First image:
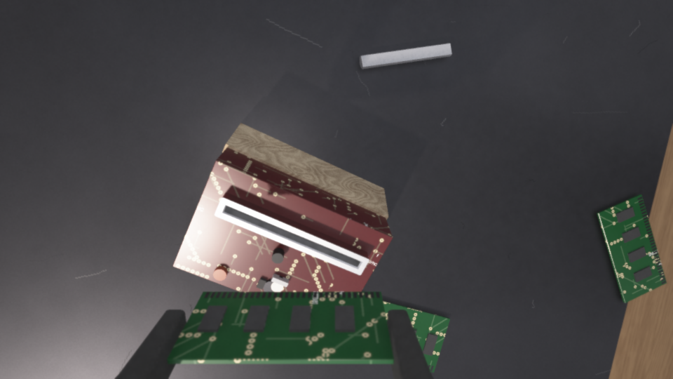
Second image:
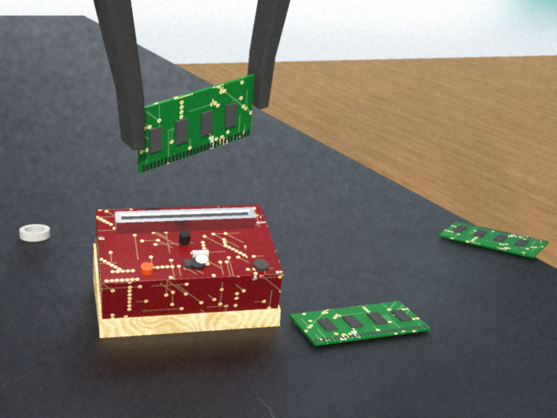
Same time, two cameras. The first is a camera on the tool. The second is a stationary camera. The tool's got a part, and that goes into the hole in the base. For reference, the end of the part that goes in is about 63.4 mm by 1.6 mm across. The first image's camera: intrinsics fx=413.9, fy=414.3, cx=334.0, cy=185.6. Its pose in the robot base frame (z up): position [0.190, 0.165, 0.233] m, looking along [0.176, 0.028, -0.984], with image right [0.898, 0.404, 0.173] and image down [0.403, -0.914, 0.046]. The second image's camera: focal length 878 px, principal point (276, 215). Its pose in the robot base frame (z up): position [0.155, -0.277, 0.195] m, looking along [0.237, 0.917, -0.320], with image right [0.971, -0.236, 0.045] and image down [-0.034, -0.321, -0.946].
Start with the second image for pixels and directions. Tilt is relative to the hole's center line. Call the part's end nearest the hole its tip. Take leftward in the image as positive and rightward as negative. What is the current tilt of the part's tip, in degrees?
-2°

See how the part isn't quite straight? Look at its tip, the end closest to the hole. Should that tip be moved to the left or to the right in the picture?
Left
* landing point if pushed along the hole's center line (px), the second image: (191, 216)
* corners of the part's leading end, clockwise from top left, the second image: (140, 171), (246, 134), (248, 136), (142, 173)

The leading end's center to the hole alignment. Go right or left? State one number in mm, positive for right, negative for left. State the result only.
-3
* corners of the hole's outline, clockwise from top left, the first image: (226, 206), (360, 262), (357, 267), (223, 212)
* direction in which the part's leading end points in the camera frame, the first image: [0.00, -0.32, 0.95]
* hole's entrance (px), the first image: (294, 238)
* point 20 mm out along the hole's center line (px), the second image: (188, 182)
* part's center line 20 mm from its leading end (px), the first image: (286, 329)

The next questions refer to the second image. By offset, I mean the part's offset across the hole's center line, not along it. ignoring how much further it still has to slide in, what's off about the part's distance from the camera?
it's too close

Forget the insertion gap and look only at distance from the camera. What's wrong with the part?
Too close to the camera.
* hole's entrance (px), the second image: (186, 214)
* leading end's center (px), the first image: (292, 293)
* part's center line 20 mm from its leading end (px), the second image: (197, 117)
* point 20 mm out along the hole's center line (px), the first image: (291, 260)
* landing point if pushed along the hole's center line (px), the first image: (297, 243)
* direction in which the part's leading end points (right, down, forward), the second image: [-0.08, 0.79, 0.61]

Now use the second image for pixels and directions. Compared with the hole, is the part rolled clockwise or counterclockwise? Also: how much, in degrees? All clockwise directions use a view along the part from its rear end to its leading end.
counterclockwise, 26 degrees

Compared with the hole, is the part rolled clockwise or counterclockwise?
counterclockwise
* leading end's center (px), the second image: (196, 153)

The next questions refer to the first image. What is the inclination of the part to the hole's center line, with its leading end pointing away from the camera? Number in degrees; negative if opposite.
1

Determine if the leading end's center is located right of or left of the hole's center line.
right

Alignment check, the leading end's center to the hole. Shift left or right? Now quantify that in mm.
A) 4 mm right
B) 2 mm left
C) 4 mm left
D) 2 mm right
B
